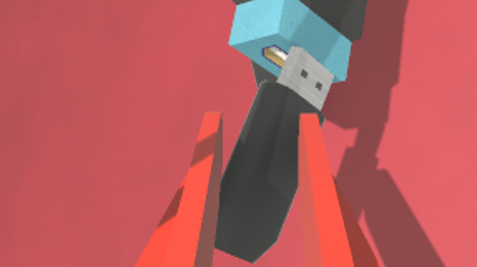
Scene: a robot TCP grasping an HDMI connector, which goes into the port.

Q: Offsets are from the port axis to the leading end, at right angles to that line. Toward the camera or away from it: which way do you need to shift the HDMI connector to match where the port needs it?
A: Away

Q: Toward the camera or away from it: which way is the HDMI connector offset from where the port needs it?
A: Toward

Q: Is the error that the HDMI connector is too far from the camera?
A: No

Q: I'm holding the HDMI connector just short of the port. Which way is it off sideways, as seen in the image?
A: Right.

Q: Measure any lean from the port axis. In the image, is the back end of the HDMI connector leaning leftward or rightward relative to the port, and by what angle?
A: Leftward, 11°

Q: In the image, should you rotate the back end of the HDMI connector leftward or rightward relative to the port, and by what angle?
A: Rightward, 11°

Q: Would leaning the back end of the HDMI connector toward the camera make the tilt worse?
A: No
